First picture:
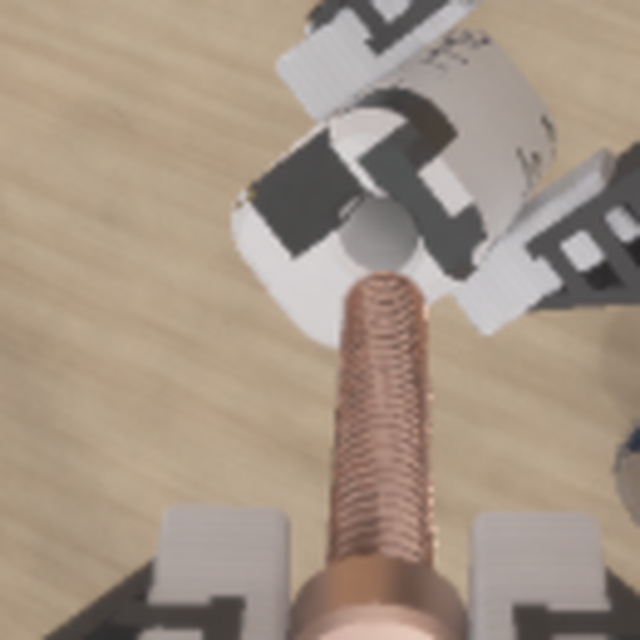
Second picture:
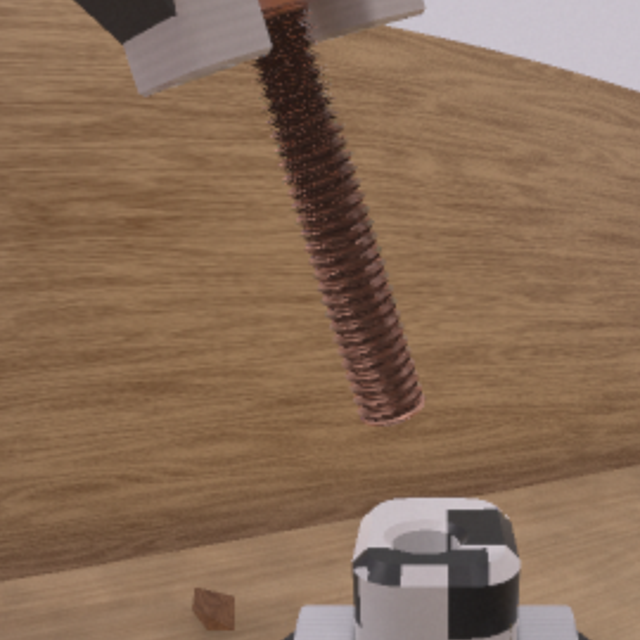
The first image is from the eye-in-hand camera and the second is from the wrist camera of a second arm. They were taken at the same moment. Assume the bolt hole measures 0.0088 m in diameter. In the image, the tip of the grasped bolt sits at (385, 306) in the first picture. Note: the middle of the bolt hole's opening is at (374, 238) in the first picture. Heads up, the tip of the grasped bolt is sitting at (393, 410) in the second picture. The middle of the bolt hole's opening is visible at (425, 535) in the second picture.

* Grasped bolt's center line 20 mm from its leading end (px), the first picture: (382, 424)
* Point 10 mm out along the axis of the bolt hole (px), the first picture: (340, 276)
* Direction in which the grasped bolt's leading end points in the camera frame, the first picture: [0.05, -0.45, 0.89]
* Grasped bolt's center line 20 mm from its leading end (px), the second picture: (342, 247)
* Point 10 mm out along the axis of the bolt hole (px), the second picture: (425, 463)
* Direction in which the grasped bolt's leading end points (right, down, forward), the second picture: [0.25, 0.82, 0.51]
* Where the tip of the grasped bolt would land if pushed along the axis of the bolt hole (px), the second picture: (396, 558)
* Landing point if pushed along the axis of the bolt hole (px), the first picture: (444, 231)
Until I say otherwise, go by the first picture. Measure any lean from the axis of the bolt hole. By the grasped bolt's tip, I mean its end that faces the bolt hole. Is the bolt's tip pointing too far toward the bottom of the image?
No
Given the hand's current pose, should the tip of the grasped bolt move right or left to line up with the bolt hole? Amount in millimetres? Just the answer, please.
8 mm left
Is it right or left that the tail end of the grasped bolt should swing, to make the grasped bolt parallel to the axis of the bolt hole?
Left
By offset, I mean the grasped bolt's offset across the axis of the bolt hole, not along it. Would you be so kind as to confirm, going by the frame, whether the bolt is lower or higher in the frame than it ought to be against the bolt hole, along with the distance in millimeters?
Higher, 2 mm
